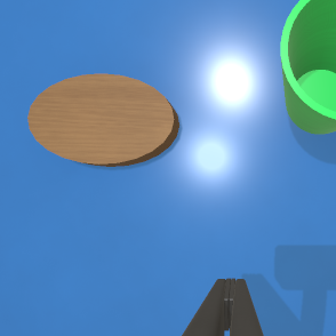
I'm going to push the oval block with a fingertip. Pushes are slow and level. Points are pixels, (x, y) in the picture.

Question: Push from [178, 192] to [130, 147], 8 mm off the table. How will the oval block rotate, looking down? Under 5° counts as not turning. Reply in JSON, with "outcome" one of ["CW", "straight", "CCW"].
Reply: {"outcome": "straight"}
